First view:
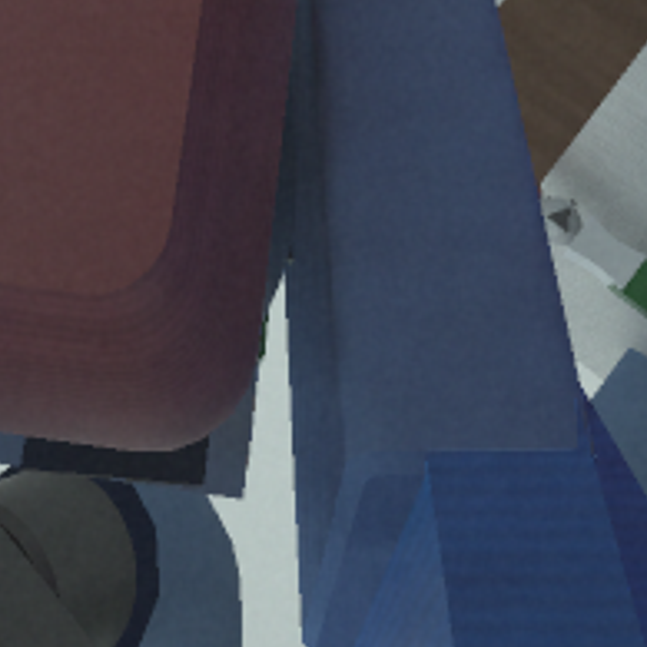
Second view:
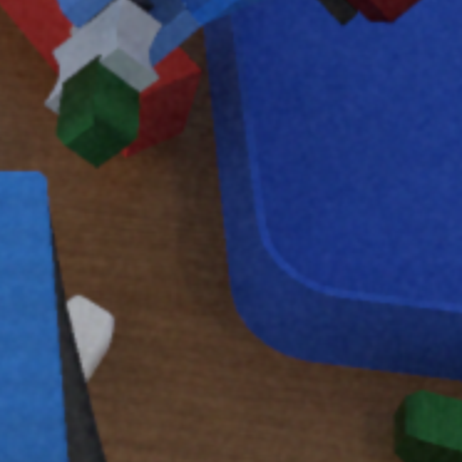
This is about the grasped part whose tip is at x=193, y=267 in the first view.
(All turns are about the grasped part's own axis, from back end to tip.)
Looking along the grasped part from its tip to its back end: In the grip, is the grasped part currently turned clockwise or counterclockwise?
counterclockwise
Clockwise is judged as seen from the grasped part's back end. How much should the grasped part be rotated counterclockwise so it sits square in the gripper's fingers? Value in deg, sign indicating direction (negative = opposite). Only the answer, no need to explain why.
8
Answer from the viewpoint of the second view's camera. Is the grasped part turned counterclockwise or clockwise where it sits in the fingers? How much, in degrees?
counterclockwise, 8°
